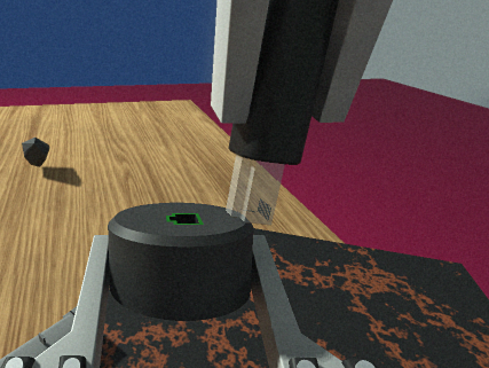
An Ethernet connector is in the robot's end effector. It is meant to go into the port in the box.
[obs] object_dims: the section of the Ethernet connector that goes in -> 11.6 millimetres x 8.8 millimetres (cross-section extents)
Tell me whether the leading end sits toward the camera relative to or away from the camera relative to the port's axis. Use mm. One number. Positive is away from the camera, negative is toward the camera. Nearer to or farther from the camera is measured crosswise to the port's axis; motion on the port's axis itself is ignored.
-28
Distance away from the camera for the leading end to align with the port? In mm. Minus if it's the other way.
28
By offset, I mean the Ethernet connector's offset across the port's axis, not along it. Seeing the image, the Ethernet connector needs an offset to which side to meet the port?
The left
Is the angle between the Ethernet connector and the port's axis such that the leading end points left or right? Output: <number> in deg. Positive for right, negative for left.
-8
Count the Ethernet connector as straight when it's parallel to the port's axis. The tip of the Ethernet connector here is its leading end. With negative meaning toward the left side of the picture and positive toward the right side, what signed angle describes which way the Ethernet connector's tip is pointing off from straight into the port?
-8°
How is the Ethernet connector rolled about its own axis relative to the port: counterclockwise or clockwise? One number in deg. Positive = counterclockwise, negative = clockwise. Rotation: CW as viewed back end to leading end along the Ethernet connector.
4
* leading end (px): [249, 216]
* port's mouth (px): [186, 218]
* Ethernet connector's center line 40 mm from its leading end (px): [284, 46]
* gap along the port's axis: 9 mm
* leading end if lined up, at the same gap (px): [187, 193]
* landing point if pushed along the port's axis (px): [248, 249]
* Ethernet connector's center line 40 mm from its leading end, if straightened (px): [257, 47]
